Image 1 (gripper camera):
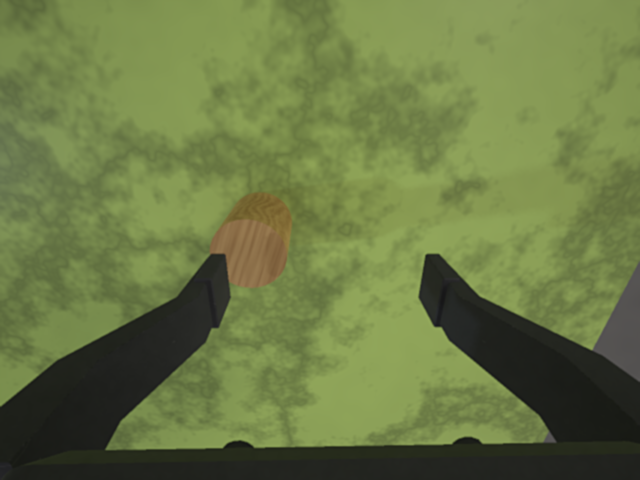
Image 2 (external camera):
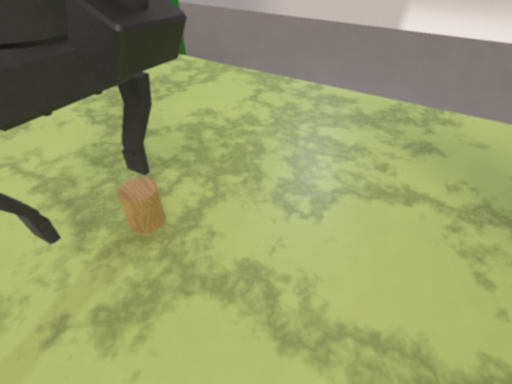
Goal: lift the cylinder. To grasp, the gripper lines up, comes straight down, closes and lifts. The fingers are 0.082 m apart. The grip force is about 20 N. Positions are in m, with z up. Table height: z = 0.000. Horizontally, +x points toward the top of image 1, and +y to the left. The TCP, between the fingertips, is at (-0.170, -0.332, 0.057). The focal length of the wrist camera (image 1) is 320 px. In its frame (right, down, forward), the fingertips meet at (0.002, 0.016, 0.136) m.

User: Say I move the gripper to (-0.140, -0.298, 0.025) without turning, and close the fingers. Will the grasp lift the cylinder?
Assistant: No.

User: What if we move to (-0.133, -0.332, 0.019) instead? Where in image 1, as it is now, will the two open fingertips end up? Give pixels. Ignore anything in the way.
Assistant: (238, 168) and (406, 170)

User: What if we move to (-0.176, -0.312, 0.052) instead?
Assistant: (188, 282) and (372, 281)

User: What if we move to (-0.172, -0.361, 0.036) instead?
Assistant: (299, 257) and (466, 257)

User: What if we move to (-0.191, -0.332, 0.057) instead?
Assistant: (234, 315) and (415, 314)

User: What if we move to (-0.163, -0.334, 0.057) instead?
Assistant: (230, 260) and (427, 260)
